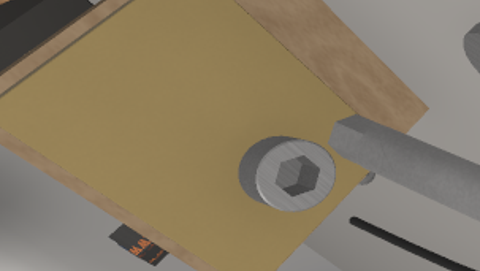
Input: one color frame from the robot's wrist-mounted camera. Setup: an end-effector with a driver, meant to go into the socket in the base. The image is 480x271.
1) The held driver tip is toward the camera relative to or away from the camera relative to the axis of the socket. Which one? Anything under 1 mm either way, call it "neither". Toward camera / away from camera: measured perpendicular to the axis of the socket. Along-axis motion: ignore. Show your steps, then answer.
Tip at (347, 134), socket at (298, 176)
Gap along the axis ≈ 27.5 mm
Pushed straight in, it lands at (298, 126)
Its miss has a component of 16.4 px toward the camera
Scale that way ≈ 4.54 px/mm
Offset = 16.4 / 4.54 = 3.6 mm
Answer: toward

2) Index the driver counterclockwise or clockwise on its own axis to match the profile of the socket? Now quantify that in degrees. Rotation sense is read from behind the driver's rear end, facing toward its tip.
clockwise, 2°

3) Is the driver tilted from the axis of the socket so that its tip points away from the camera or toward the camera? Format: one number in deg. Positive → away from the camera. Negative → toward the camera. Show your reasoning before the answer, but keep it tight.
If it were straight, the driver would be seen about 22° from end-on
It's seen about 39° from end-on
Its rear end leans 39 - 22 = 17° away from the camera, so its tip points toward the camera
Answer: -17

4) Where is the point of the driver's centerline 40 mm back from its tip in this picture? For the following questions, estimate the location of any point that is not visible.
(479, 192)

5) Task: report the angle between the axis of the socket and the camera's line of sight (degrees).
21°

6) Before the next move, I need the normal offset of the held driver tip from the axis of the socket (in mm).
12.0 mm
